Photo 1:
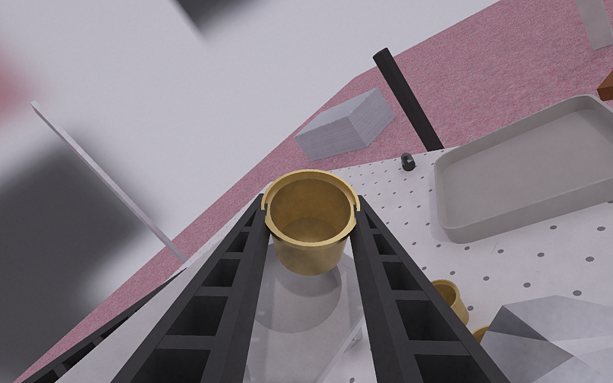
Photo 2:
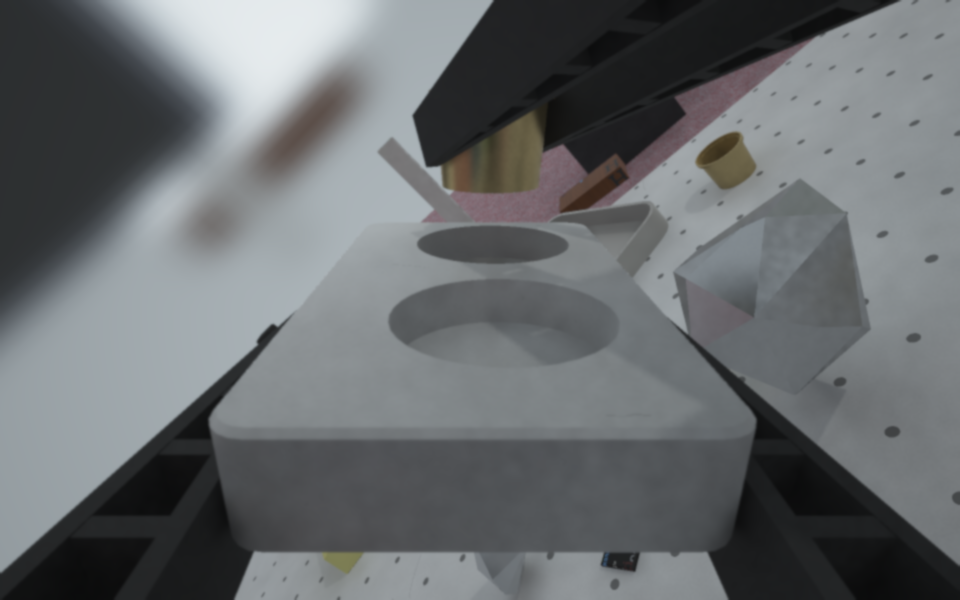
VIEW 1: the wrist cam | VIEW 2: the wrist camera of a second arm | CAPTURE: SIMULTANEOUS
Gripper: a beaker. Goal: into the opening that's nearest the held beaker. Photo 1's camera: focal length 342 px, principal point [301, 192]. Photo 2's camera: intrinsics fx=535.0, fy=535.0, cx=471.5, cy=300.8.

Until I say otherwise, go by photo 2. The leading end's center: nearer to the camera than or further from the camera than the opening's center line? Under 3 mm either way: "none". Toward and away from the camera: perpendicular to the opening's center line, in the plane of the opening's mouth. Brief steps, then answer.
Photo 2: leading end at [490, 185], opening at [492, 242]
Photo 1: leading end at [309, 244], opening at [291, 281]
Let g be the gap along the axis, d the offset away from photo 2's camera, and s the offset to the right in photo 2
s ≈ -0.7 mm
In photo 2 it looks 14.0 mm out along the axis: 0.97 g + 0.25 d = 14.0
In photo 1 it looks 6.8 mm across the axis (right is positive): 0.71 d + 0.71 s = 6.8
Solving: g = 11.8 mm, d = 10.3 mm
Final answer: Further
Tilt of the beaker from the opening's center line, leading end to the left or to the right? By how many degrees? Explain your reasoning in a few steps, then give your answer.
Leading end at [490, 185]
10 mm back along its center line: [490, 143]
If it were straight, that would be at [490, 143]
The difference has a component of 0.0 px to the right
At about 4.13 px/mm, that's 0.0 / 4.13 = 0.0 mm
Its tail end leans asin(0.0 / 10) = 0° that way
Final answer: 0 degrees
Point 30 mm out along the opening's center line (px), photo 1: [289, 234]
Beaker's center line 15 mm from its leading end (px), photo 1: [310, 218]
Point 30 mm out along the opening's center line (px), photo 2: [494, 108]
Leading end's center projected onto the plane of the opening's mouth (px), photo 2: [489, 232]
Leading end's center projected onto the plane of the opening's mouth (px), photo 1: [308, 261]
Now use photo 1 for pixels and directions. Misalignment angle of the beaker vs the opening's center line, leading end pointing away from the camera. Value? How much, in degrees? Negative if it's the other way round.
0
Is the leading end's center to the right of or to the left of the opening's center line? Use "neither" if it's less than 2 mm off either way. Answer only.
Right
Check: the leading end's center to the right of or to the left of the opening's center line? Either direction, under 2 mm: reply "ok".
Right
